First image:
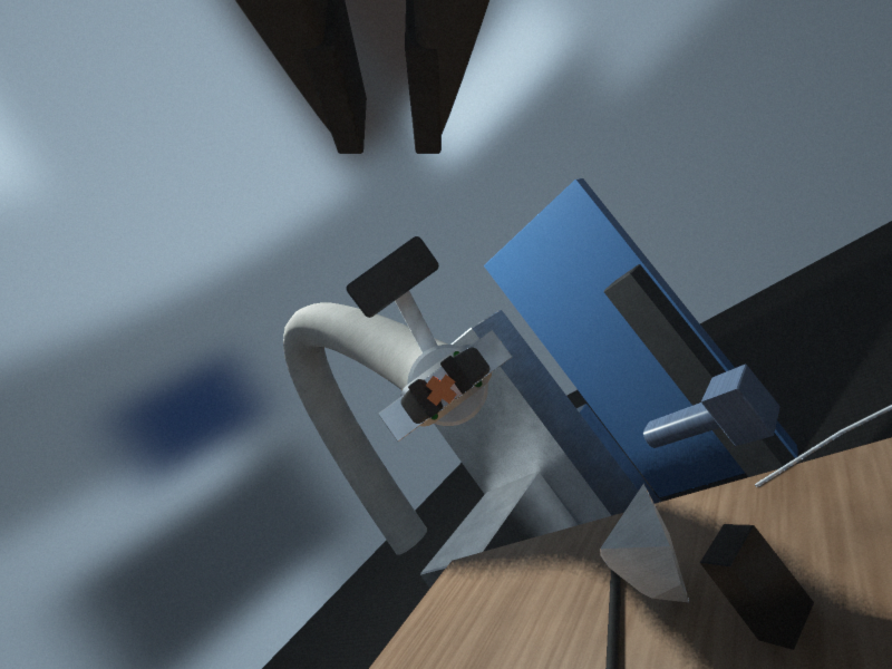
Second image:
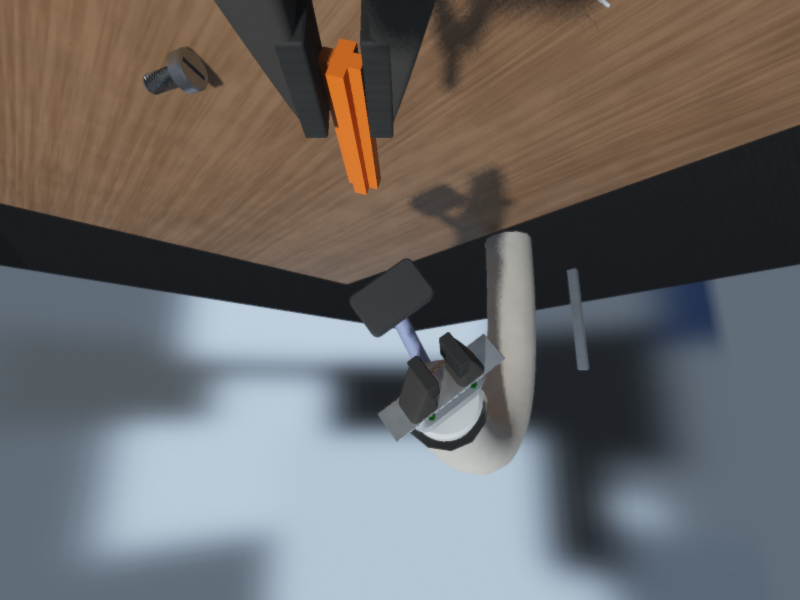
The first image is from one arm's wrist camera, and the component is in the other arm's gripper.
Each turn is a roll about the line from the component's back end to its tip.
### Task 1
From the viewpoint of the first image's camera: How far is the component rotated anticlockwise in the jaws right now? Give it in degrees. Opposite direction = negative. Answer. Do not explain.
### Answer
16

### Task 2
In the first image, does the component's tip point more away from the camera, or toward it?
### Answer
toward

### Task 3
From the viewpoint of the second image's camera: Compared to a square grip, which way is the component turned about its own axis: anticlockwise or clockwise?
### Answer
clockwise

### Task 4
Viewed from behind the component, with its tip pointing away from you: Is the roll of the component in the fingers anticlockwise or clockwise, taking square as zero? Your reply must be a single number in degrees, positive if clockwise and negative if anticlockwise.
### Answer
16
